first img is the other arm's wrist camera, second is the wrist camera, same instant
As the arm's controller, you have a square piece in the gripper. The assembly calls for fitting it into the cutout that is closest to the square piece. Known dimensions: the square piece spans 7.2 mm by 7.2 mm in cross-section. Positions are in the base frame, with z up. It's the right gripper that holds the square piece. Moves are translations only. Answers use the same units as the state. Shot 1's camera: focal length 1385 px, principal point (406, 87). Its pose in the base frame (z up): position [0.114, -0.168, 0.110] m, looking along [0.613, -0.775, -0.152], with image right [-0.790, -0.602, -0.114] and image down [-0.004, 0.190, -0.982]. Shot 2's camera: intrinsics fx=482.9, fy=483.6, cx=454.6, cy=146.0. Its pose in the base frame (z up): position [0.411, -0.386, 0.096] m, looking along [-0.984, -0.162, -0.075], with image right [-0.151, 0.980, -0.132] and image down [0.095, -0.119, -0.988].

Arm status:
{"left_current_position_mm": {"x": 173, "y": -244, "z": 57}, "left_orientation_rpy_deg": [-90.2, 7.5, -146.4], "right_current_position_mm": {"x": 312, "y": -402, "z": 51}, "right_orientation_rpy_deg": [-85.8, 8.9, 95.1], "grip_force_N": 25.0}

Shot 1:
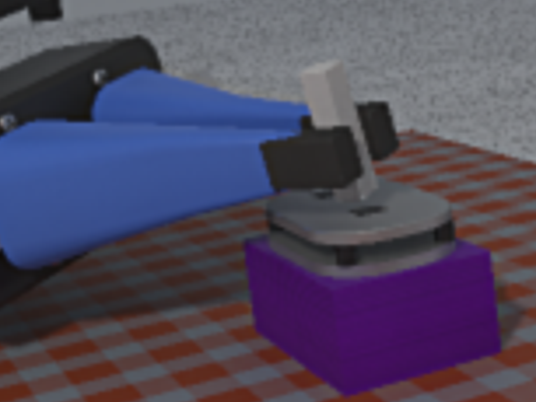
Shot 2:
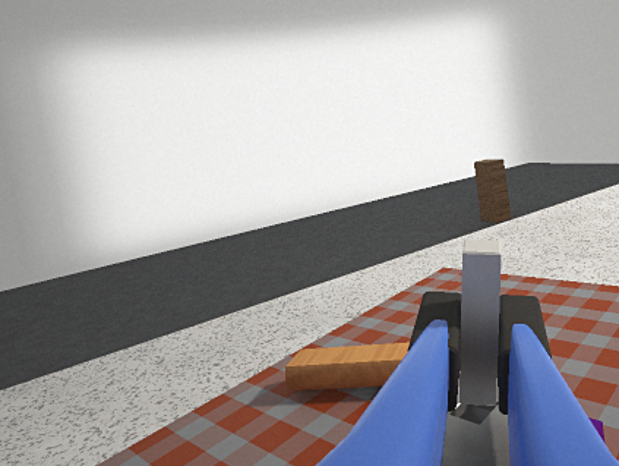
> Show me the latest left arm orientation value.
[-90.2, 7.5, -146.4]

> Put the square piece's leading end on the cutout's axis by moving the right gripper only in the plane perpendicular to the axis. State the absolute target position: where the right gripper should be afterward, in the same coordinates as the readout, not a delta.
{"x": 310, "y": -403, "z": 51}
